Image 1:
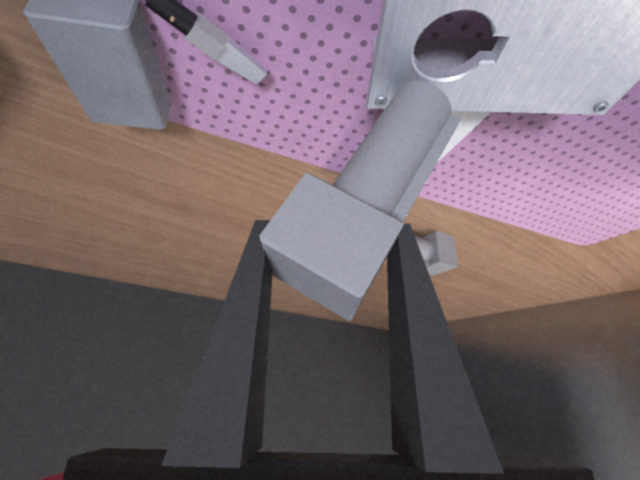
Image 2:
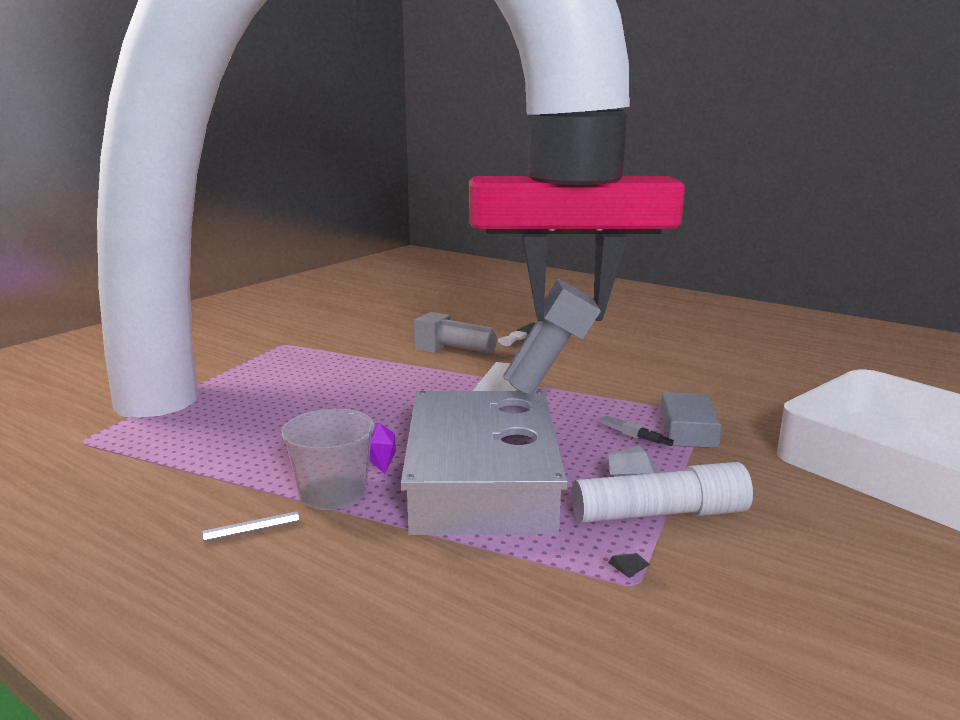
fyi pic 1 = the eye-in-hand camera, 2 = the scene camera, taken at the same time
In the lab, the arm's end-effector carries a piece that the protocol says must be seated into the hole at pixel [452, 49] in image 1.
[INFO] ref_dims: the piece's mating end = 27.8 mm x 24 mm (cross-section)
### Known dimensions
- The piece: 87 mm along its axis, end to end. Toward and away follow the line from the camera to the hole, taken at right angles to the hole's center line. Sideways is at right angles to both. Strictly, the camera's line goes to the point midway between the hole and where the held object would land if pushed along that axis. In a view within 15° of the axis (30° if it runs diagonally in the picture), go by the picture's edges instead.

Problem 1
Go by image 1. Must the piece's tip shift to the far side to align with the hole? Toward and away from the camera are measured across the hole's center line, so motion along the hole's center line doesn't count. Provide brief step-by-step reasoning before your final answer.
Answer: Image 1: tip at (423, 105), hole at (452, 49)
Image 2: tip at (519, 386), hole at (513, 405)
Let g be the gap along the axis, d the offset away from image 1's camera, and s the offset to the right in image 1
s ≈ -13.2 mm
In image 1 it looks 16.1 mm out along the axis: 0.65 g + 0.76 d + 0.05 s = 16.1
In image 2 it looks 15.2 mm out along the axis: 0.91 g + 0.36 d - 0.19 s = 15.2
Solving: g = 7.9 mm, d = 15.3 mm
Final answer: no

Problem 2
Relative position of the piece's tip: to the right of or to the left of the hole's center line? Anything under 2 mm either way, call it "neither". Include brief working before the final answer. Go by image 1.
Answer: Tip at (423, 105), hole at (452, 49)
Gap along the axis ≈ 7.9 mm
Pushed straight in, it lands at (421, 90)
Its miss has a component of 37.1 px left
Scale that way ≈ 2.81 px/mm
Offset = 37.1 / 2.81 = 13.2 mm
Final answer: left

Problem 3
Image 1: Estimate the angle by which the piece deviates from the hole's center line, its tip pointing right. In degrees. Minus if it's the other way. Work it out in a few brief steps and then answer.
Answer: Tip at (423, 105)
50 mm back along its center line: (364, 197)
If it were straight, that would be at (437, 215)
The difference has a component of 66.7 px left
At about 2.91 px/mm, that's 66.7 / 2.91 = 22.9 mm
Its rear end leans asin(22.9 / 50) = 27° that way, so its tip points right
Final answer: 27

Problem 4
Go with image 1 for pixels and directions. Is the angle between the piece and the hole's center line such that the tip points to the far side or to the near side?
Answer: far side

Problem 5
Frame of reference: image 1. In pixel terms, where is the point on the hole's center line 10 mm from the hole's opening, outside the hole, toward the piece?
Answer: (456, 69)

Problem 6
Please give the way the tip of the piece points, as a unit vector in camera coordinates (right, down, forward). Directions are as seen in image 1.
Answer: [0.52, -0.78, 0.35]

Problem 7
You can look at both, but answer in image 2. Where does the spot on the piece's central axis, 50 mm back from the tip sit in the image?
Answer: (553, 334)

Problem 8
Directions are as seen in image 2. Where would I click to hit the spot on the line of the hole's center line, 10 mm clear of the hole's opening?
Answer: (513, 393)

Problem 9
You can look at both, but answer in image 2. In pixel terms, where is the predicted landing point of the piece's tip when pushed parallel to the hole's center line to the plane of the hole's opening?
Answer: (519, 395)
